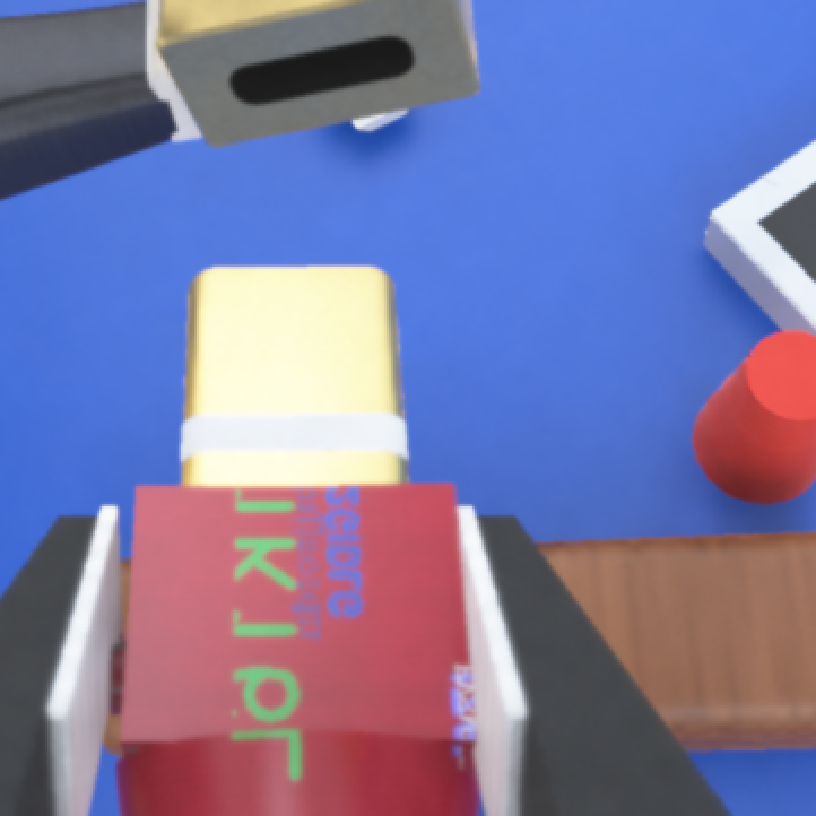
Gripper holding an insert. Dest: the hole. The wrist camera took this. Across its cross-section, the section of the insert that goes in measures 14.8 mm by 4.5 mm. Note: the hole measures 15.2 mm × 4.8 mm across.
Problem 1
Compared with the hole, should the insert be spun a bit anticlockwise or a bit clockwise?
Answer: anticlockwise
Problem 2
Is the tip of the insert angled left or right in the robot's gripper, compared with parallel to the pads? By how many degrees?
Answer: left, 0.5 degrees
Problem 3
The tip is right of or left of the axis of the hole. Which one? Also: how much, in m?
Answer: left, 0.0024 m
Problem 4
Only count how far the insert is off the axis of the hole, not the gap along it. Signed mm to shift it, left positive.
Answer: -2.4 mm
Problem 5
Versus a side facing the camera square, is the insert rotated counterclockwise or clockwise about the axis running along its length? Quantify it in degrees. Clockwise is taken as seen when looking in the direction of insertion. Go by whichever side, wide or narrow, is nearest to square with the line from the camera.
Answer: clockwise, 0.6 degrees
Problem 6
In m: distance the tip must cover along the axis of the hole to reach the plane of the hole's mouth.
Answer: 0.0209 m
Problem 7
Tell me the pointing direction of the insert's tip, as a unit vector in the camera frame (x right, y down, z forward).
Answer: [-0.01, -0.80, 0.60]
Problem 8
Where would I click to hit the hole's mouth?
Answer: [321, 71]
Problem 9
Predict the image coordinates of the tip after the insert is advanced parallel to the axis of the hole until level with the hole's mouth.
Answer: [291, 75]
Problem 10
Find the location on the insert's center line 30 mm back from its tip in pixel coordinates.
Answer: [297, 692]
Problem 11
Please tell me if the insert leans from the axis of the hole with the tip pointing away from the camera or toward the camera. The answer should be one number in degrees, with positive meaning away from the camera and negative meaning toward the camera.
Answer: +0.8
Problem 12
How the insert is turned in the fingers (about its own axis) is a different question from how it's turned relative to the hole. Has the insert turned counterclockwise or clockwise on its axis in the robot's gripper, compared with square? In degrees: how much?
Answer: 0.0 degrees
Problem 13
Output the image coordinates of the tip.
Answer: [291, 285]
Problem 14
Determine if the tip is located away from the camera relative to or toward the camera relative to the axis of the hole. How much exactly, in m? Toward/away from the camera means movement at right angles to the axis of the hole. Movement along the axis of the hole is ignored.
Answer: away, 0.0004 m
